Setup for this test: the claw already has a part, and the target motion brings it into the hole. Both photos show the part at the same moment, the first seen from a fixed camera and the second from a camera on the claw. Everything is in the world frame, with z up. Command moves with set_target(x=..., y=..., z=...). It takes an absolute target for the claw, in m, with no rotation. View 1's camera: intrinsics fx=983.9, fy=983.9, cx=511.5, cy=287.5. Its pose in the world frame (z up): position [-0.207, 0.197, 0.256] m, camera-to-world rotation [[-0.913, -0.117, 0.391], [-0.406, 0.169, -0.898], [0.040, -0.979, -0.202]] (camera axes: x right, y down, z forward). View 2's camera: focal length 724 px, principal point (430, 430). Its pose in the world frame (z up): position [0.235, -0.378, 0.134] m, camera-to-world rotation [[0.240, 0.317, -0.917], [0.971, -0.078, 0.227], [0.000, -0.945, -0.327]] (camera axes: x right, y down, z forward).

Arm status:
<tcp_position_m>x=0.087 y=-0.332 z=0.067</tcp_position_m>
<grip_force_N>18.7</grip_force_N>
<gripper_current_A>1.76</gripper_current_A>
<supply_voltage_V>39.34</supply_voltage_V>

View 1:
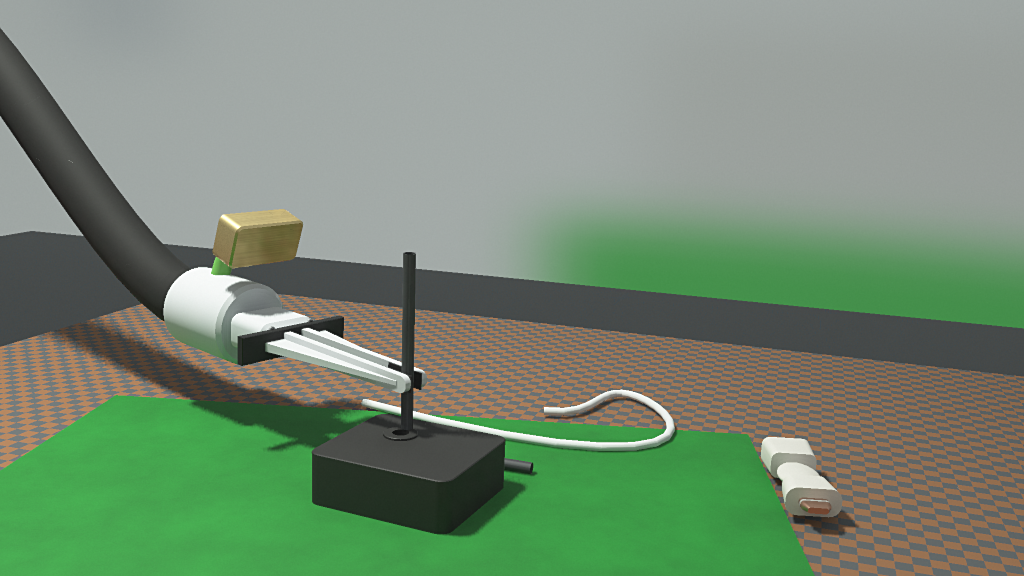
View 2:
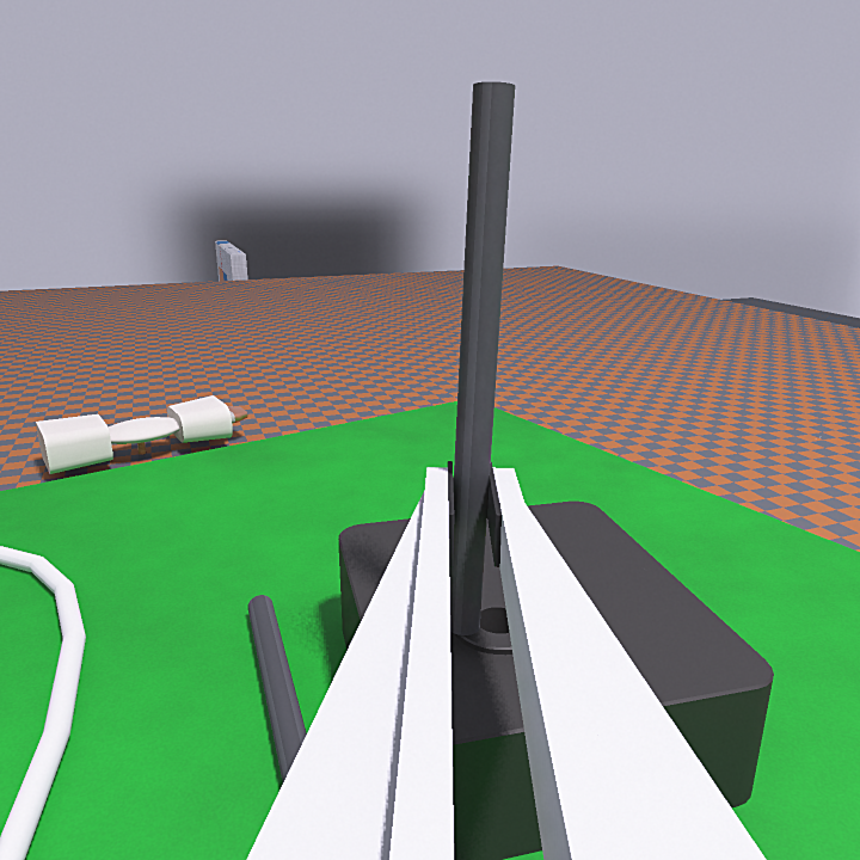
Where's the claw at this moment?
x=0.087 y=-0.332 z=0.067
